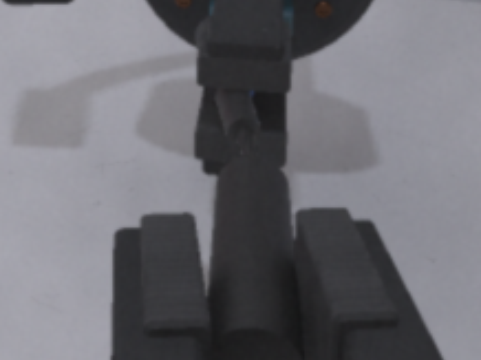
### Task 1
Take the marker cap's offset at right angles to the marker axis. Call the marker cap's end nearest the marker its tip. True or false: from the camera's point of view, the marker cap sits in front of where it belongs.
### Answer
True
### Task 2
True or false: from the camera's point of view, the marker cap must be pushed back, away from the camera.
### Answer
True
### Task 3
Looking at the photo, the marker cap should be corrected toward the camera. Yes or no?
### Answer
No
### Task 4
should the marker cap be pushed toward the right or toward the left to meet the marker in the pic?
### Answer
toward the right
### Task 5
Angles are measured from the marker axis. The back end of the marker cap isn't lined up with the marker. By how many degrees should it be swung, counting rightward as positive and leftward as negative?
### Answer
+9°
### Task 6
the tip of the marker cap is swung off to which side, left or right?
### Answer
right
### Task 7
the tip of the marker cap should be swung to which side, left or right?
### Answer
left
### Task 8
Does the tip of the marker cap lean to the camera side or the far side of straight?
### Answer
It leans to the far side, by 3°.
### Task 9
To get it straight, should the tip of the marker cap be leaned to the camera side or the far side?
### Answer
Lean it 3° to the camera side.
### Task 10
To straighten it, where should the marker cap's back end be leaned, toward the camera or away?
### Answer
It should be leaned away from the camera.
